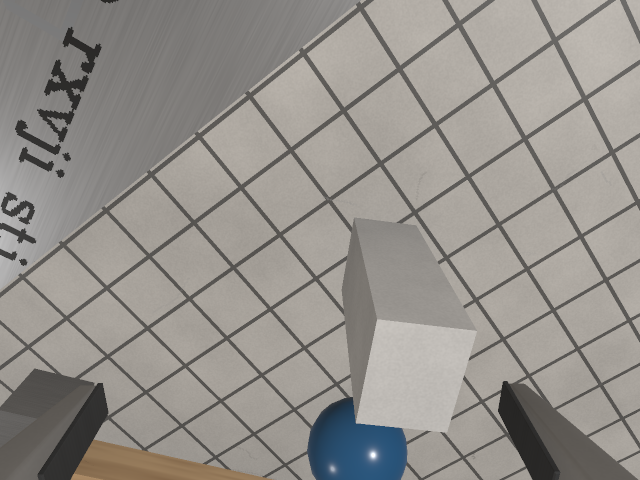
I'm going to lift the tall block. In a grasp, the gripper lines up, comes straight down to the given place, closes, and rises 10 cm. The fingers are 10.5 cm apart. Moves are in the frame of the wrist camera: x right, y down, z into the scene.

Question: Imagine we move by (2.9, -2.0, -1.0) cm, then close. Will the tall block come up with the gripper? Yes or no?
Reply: Yes

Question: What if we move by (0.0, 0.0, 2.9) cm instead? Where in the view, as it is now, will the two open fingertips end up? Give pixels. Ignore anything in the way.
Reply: (145, 368) and (467, 367)

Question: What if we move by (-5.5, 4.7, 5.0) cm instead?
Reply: (17, 479) and (300, 477)

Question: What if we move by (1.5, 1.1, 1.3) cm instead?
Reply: (177, 422) and (535, 420)

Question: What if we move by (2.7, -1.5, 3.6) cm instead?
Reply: (231, 319) and (539, 318)

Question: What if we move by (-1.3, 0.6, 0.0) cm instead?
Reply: (57, 420) and (451, 418)

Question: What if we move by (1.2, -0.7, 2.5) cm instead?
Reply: (177, 351) and (506, 350)
